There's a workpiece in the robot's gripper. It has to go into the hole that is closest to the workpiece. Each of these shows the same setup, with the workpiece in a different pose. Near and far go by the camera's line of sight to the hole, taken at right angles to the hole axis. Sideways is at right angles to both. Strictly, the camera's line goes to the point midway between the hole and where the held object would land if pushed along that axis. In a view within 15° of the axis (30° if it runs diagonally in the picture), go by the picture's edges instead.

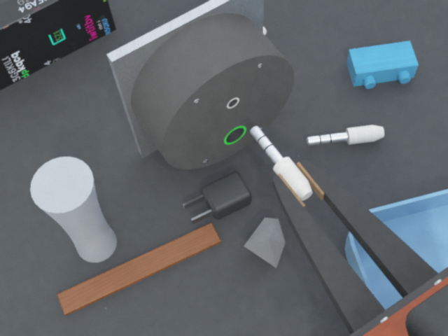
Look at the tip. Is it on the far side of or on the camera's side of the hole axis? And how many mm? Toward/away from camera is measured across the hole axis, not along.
0 mm
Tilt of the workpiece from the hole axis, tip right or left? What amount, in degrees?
0 deg
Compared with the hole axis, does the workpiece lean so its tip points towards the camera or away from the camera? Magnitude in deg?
0 deg
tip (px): [253, 128]
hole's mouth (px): [233, 103]

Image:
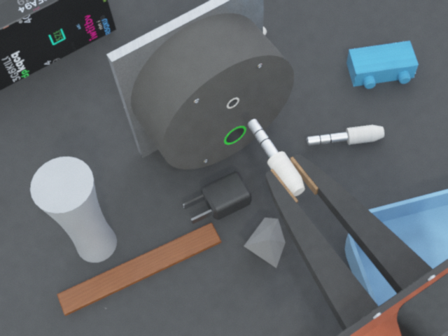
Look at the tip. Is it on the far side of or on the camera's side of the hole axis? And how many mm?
4 mm to the camera's side
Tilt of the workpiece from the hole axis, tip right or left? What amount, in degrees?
4 deg right
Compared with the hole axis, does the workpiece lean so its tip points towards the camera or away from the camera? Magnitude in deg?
3 deg away
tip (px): [251, 121]
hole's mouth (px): [233, 103]

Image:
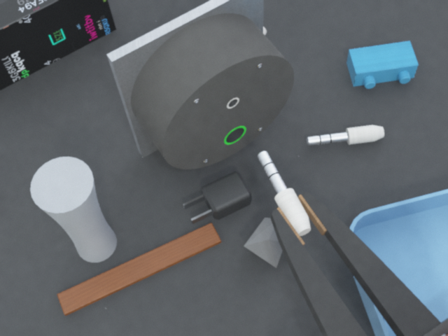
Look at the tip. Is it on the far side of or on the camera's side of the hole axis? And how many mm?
8 mm to the camera's side
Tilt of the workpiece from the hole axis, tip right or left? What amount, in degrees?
9 deg right
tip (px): [261, 153]
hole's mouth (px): [233, 103]

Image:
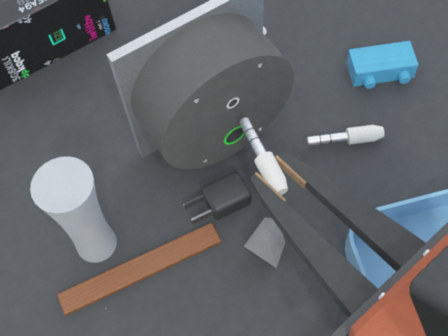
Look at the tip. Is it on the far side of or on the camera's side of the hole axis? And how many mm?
5 mm to the far side
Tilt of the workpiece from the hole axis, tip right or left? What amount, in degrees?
9 deg right
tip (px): [243, 119]
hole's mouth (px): [233, 103]

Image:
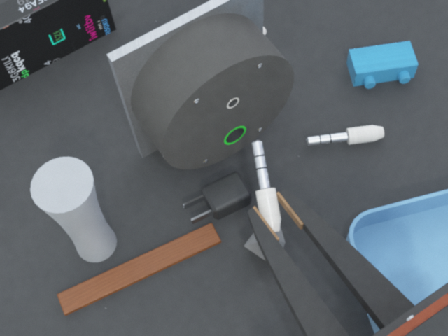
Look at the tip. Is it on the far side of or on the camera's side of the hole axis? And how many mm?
4 mm to the camera's side
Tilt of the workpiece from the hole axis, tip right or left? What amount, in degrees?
28 deg right
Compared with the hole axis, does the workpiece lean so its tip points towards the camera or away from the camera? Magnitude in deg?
14 deg towards
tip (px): [256, 141]
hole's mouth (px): [233, 103]
